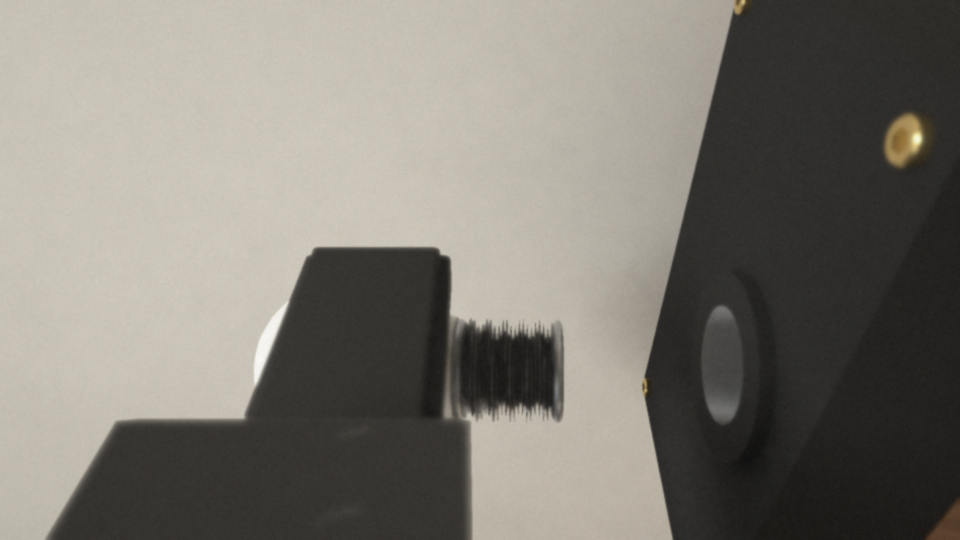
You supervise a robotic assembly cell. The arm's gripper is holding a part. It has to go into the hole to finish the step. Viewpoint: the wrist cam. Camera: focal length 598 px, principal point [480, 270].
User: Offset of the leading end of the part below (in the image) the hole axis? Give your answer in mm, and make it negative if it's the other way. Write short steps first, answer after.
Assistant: Leading end at [561, 371], hole at [720, 364]
Gap along the axis ≈ 24.3 mm
Pushed straight in, it lands at [714, 378]
Its miss has a component of 14.4 px toward the bottom of the picture
Scale that way ≈ 6.44 px/mm
Offset = 14.4 / 6.44 = 2.2 mm
Answer: 2.2
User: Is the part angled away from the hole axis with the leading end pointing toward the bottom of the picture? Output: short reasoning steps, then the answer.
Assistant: Leading end at [561, 371]
30 mm back along its center line: [378, 367]
If it were straight, that would be at [377, 362]
The difference has a component of 5.4 px toward the bottom of the picture
At about 6.16 px/mm, that's 5.4 / 6.16 = 0.9 mm
Its tail end leans asin(0.9 / 30) = 2° that way, so its leading end points toward the top of the picture
Answer: no
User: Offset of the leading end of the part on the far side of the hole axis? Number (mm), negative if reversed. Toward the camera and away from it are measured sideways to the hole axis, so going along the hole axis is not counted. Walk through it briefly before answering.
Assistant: Leading end at [561, 371], hole at [720, 364]
Gap along the axis ≈ 24.3 mm
Pushed straight in, it lands at [714, 378]
Its miss has a component of 5.7 px further from the camera
Scale that way ≈ 2.21 px/mm
Offset = 5.7 / 2.21 = 2.6 mm
Answer: 2.6
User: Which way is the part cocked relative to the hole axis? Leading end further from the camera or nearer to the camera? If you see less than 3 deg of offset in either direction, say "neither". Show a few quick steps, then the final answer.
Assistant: If it were straight, the part would be seen about 85° from end-on
It's seen about 87° from end-on
Its tail end leans 87 - 85 = 2° further from the camera, so its leading end points nearer to the camera
Answer: neither
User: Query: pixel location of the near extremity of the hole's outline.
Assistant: [743, 364]
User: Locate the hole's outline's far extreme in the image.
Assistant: [701, 364]
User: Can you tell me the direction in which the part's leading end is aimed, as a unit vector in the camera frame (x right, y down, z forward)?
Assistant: [1.00, 0.01, -0.08]
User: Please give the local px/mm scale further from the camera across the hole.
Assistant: 2.3
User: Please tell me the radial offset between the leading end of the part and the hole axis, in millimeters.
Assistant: 3.4
